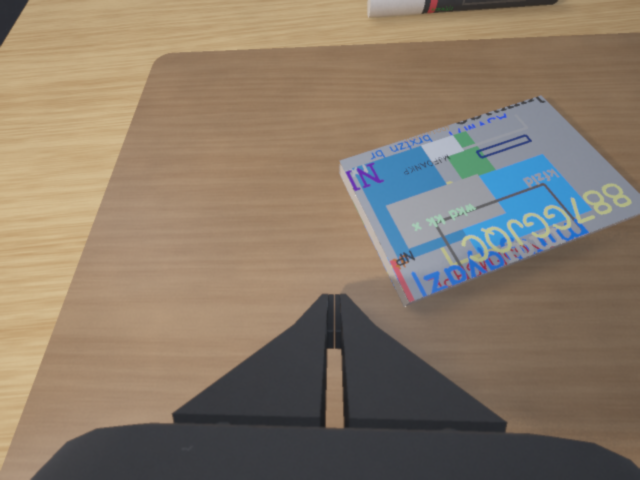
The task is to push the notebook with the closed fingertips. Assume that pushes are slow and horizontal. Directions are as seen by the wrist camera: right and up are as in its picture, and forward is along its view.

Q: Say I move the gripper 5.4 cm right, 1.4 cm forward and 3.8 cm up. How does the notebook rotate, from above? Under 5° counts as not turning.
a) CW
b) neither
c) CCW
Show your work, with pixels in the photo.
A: The push goes from [334, 301] to [440, 219].
In the photo, it goes mostly right.
The center of mass is at [480, 188].
The push's line passes through the center of mass.
Pushing right, through the center of mass, slides it with almost no turn.
Answer: b
